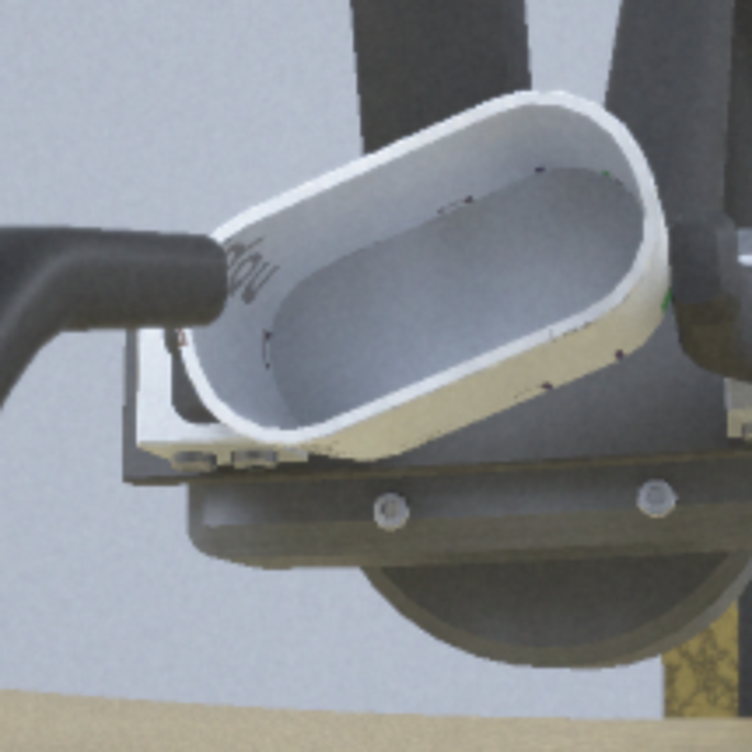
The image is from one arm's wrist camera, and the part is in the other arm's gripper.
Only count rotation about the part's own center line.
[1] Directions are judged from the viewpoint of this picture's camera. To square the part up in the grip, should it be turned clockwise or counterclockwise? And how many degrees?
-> clockwise, 20°
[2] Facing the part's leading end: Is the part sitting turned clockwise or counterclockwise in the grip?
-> counterclockwise
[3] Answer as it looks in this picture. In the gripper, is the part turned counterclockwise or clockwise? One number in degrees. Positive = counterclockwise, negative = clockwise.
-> 20
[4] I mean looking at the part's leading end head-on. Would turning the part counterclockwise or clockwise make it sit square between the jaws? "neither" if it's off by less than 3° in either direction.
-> clockwise
